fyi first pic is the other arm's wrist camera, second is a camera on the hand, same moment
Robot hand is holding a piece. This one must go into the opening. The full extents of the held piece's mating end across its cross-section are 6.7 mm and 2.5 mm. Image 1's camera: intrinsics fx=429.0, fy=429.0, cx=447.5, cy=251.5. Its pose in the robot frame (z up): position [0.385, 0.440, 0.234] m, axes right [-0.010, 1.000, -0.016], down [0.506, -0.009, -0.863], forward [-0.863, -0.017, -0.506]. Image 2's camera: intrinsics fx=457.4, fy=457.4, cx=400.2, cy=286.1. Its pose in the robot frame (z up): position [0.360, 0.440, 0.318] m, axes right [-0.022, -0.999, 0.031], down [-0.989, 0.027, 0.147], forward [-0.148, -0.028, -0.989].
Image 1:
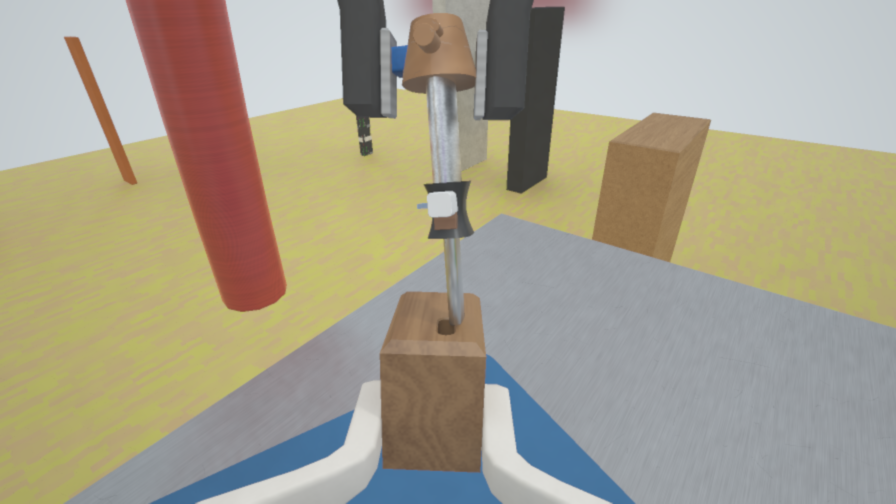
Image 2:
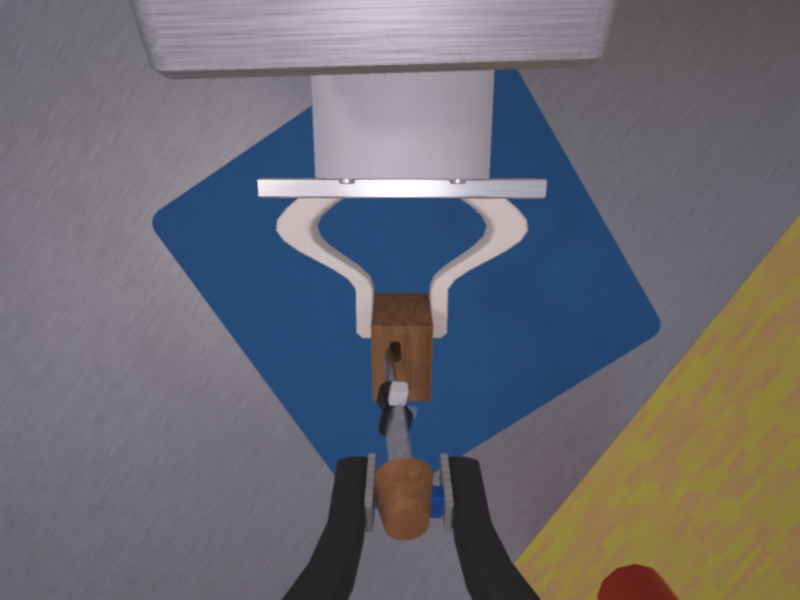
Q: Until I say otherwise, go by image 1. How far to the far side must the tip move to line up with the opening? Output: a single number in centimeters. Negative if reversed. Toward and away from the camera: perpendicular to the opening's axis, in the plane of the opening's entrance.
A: -0.1
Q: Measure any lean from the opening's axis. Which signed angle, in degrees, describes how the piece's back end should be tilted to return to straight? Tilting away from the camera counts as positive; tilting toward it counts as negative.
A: -7°
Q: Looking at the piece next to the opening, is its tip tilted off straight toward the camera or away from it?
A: Its tip is tilted off toward the camera.
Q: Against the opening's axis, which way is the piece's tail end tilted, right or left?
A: left
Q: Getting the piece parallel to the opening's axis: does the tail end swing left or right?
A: right
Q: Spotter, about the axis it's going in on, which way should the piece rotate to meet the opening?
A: Counterclockwise
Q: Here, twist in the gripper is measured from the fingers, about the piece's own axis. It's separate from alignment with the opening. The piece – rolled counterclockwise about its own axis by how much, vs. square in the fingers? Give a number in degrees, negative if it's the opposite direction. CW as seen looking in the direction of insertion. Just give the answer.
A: -10
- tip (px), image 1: x=457, y=320
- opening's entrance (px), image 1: x=446, y=325
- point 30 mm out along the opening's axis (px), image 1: x=449, y=178
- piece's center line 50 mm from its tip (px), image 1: x=439, y=65
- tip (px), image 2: x=388, y=356
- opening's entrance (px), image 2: x=395, y=352
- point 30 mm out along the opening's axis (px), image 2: x=394, y=412
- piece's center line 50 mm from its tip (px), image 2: x=404, y=494
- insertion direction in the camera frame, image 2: [0.00, -0.39, 0.92]
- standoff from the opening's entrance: 0.1 cm
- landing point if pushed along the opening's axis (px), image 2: x=388, y=355
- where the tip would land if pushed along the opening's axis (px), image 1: x=457, y=323
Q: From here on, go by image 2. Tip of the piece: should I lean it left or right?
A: Right.
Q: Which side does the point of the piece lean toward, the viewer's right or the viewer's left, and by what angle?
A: The viewer's left, 6°
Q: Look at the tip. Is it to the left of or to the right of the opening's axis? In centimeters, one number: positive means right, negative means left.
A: -0.2
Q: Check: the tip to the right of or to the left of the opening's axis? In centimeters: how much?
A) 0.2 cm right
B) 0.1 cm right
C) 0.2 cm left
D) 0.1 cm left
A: C
